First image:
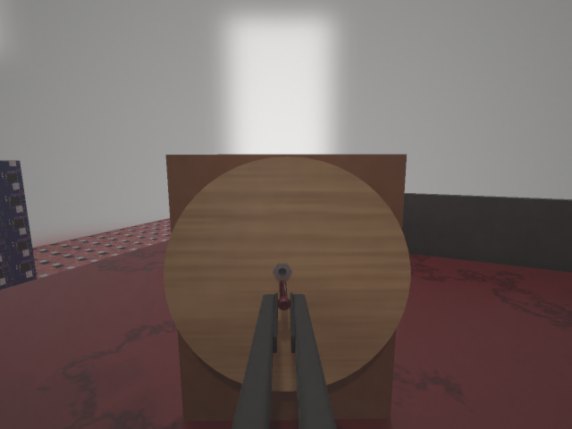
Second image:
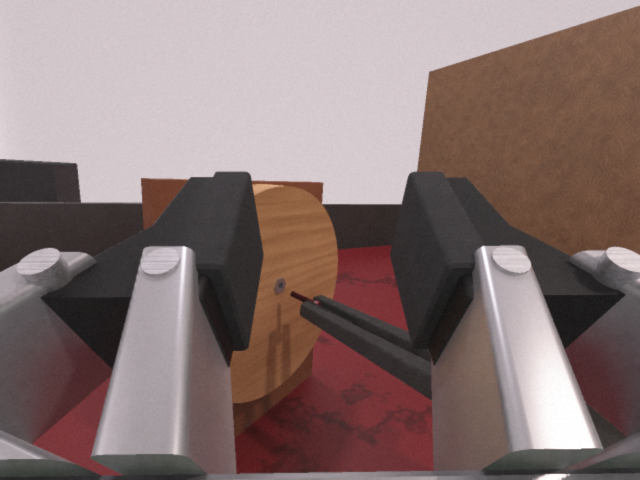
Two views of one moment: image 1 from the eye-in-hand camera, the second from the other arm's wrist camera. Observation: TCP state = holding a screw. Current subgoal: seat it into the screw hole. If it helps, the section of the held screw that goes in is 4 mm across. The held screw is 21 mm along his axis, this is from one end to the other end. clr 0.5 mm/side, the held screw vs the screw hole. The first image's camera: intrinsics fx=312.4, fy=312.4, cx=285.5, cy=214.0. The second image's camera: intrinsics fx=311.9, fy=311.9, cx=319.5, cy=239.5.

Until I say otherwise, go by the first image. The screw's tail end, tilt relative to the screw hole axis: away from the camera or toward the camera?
away

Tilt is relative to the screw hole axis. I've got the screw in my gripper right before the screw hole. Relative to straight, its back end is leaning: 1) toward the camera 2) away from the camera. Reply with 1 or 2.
2

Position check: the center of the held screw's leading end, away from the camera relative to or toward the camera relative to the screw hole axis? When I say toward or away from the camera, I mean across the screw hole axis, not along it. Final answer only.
away

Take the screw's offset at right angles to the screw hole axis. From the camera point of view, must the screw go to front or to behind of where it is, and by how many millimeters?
To front, 2.6 mm

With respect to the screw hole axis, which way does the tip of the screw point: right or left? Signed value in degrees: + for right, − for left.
-2

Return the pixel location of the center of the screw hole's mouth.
(282, 272)

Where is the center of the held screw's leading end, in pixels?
(282, 282)

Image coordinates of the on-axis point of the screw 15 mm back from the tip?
(283, 298)

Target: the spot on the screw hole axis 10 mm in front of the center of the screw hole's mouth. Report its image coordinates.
(282, 278)

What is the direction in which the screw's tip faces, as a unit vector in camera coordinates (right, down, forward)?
[-0.04, -0.31, 0.95]

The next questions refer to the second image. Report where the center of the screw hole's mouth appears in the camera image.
(280, 285)

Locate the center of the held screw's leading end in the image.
(291, 293)

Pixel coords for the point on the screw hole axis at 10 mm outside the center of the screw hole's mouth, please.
(292, 289)

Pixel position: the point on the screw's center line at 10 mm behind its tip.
(304, 299)

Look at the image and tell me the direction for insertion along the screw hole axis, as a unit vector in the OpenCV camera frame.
[-0.82, -0.17, 0.55]

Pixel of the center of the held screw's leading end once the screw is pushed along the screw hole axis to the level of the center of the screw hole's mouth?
(280, 289)

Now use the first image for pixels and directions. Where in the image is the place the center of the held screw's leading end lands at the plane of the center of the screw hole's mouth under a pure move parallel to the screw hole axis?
(282, 276)
